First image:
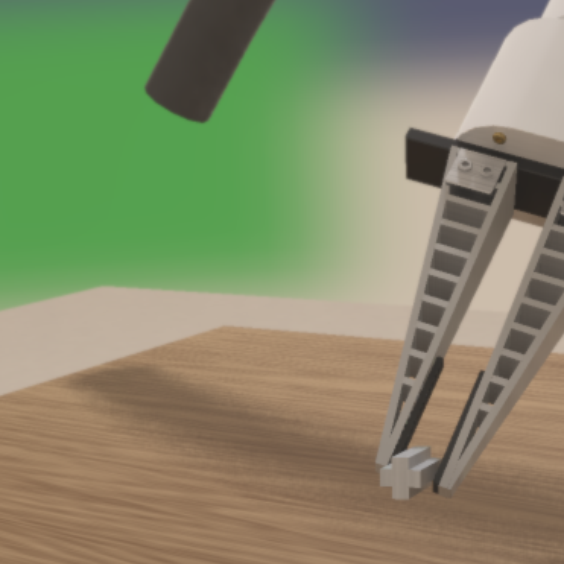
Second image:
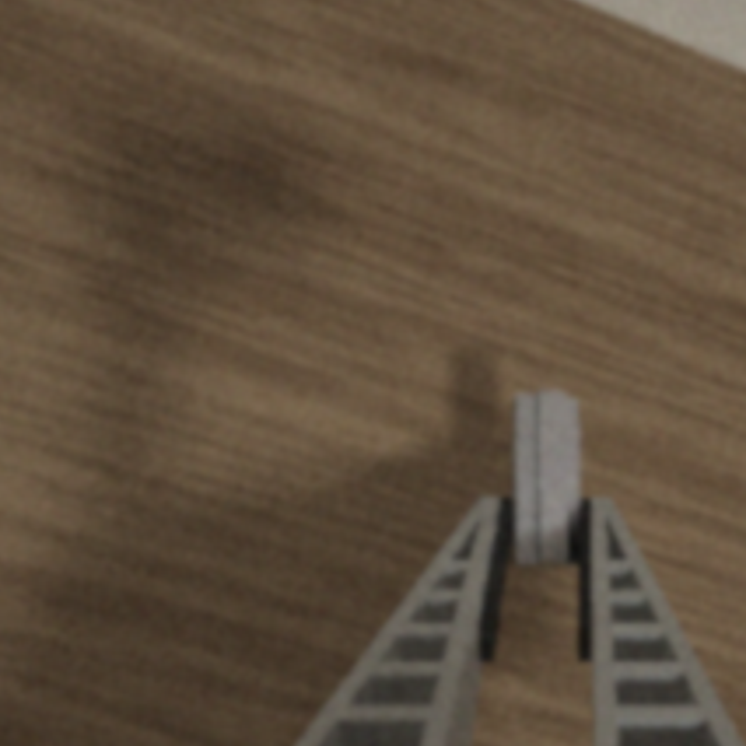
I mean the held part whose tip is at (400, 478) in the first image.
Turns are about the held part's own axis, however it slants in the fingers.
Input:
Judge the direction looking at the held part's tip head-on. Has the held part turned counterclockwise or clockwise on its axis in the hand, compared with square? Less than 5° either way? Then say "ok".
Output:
counterclockwise
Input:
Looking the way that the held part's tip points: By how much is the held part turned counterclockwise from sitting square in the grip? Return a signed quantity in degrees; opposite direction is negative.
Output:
-17
